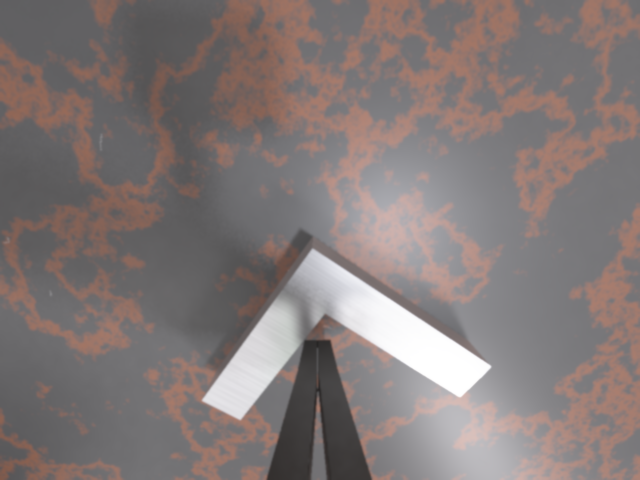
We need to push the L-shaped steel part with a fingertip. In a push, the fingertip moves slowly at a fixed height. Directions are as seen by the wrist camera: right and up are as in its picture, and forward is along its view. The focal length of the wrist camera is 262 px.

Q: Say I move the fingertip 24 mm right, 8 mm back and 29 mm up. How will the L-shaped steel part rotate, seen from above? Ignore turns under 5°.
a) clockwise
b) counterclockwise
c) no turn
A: c

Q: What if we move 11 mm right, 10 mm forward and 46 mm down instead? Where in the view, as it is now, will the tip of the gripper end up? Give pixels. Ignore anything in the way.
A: (338, 427)
